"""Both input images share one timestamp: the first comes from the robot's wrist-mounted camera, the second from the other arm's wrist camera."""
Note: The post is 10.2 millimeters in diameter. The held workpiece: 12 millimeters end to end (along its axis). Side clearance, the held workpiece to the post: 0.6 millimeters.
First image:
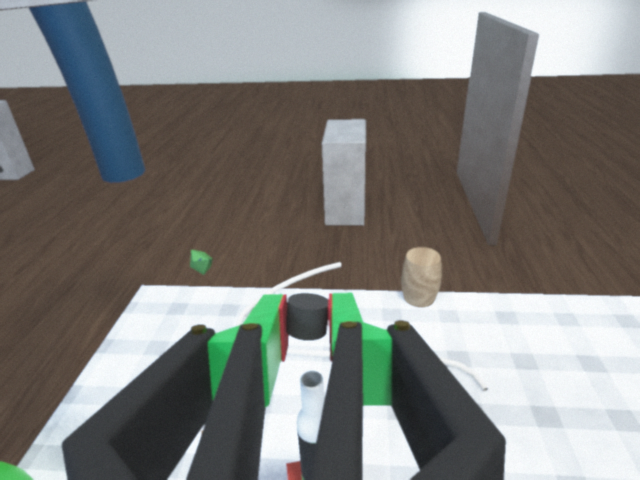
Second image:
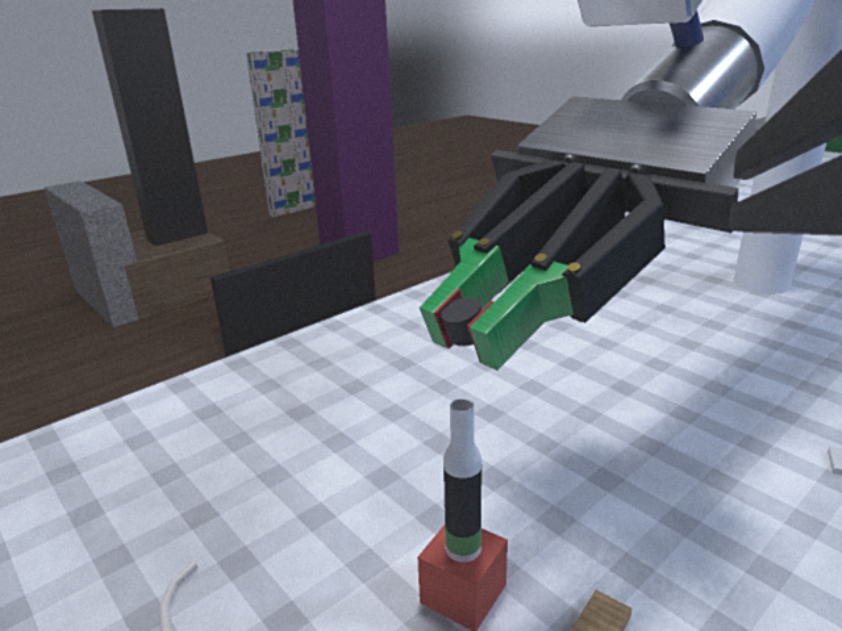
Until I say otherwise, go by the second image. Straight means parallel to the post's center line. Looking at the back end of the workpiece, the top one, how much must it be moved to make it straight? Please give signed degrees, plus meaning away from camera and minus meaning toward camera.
+9°

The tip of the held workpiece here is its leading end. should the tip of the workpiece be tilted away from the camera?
no

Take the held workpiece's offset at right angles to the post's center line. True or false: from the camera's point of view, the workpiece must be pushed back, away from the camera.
False

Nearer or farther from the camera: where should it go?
nearer
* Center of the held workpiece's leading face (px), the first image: (306, 331)
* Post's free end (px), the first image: (311, 379)
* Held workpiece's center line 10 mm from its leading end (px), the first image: (308, 306)
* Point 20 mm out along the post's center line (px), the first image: (308, 344)
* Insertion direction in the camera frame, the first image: [0.04, 0.85, 0.53]
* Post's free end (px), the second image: (462, 405)
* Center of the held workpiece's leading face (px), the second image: (469, 334)
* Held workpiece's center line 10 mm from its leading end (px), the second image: (462, 314)
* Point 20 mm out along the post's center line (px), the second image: (461, 363)
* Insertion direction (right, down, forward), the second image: [0.02, 0.90, 0.44]
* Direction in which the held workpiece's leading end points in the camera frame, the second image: [0.31, 0.79, 0.53]
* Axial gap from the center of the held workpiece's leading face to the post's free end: 31 mm
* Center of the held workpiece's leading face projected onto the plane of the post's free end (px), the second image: (469, 400)
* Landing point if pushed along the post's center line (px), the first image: (310, 387)

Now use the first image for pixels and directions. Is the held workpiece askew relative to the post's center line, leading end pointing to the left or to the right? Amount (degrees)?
8 deg left

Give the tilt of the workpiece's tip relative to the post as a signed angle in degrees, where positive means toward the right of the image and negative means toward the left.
-8°

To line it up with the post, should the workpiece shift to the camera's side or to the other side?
the other side

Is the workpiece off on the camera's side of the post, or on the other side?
the camera's side
